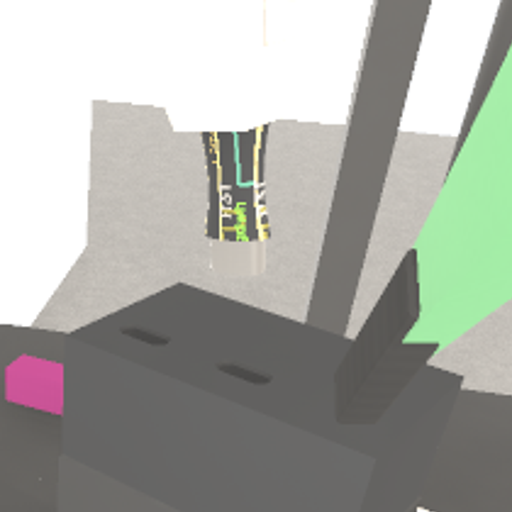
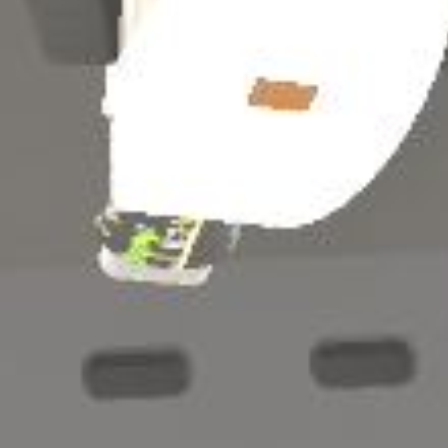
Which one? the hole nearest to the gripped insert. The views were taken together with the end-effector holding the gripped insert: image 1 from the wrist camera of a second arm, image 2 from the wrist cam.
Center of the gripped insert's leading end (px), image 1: (238, 270)
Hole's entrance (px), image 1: (243, 371)
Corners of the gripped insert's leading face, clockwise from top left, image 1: (209, 271), (223, 264), (267, 269), (254, 276)
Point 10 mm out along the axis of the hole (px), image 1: (252, 323)
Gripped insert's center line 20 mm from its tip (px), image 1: (234, 148)
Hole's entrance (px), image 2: (137, 372)
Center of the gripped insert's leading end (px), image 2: (153, 261)
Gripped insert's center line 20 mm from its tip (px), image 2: (197, 165)
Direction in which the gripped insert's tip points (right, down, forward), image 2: [-0.23, 0.33, 0.91]
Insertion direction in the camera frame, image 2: [-0.05, 0.28, 0.96]
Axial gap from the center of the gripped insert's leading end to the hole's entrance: 21 mm
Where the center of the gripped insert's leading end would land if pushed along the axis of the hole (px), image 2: (156, 327)
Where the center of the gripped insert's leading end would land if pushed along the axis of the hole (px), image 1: (221, 376)
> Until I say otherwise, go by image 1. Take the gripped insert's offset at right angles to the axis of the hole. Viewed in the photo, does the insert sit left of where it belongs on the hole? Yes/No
Yes
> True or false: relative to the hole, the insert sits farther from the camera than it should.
False
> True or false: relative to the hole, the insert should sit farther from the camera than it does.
True
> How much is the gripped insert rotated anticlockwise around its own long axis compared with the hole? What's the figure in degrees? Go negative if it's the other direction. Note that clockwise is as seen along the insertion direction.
-4
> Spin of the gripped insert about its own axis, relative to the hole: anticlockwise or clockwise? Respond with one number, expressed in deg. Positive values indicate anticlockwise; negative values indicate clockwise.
-4
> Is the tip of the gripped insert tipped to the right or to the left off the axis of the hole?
Right
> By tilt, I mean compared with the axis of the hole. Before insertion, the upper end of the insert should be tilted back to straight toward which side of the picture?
Right
